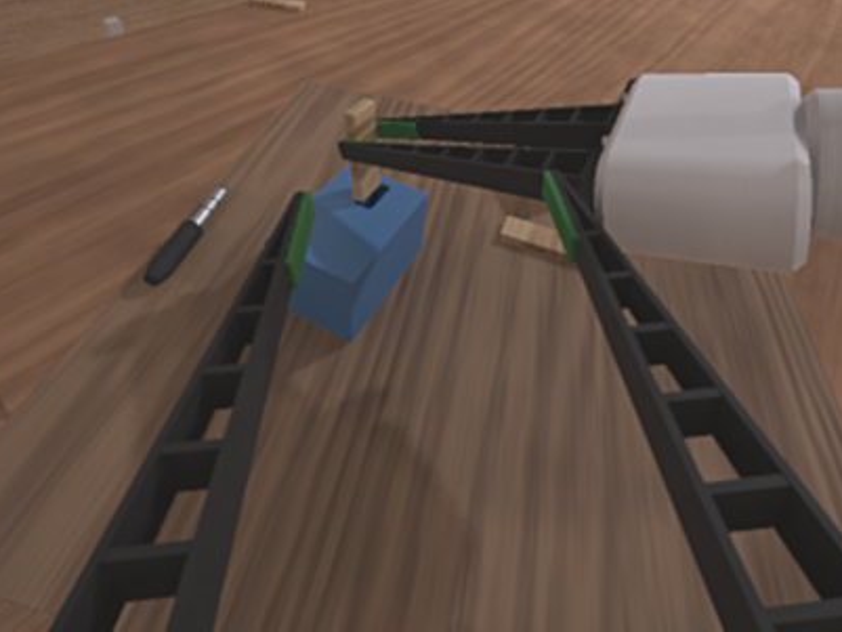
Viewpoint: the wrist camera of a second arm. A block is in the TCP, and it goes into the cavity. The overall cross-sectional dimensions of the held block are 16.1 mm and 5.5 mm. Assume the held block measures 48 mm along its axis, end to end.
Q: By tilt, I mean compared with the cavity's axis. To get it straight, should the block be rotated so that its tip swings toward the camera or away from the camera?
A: Away from the camera
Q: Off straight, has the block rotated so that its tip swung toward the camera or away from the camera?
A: Toward the camera
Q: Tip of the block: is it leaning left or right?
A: Right.
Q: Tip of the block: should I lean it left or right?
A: Left.
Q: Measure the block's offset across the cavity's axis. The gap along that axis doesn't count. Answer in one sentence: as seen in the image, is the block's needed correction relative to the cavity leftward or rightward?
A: Its needed correction is rightward.
